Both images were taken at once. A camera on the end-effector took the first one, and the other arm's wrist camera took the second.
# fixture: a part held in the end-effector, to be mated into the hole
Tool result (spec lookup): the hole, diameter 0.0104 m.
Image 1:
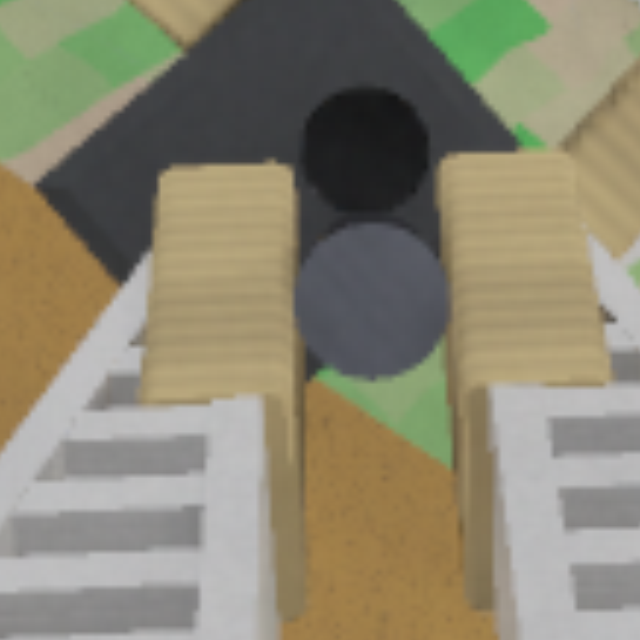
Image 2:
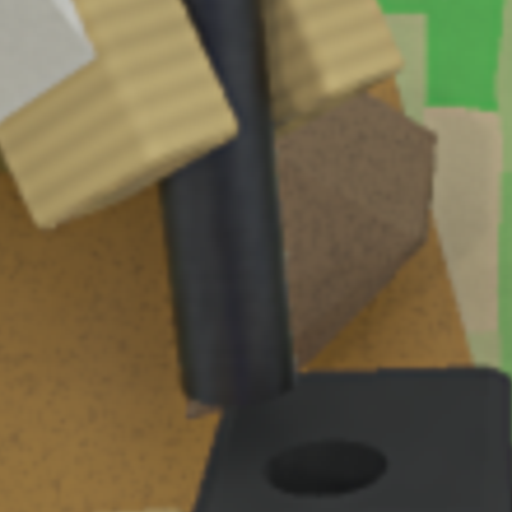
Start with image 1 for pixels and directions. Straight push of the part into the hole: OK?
Not yet. Shift the part 9.5 mm toward the top of the picture. Then guide it straight in.
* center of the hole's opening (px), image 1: [364, 151]
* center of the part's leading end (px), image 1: [370, 274]
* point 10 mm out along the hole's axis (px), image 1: [364, 151]
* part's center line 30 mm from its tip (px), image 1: [371, 294]
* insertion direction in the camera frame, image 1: [-0.01, -0.01, 1.00]
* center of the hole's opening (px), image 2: [325, 467]
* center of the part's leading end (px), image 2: [238, 382]
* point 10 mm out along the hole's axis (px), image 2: [316, 357]
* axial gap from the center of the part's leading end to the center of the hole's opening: 5.4 mm
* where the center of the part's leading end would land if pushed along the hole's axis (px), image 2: [244, 439]
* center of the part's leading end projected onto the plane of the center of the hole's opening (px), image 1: [370, 271]

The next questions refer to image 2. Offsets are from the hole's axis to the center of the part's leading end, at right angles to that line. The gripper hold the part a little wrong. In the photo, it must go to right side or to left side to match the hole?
Right side
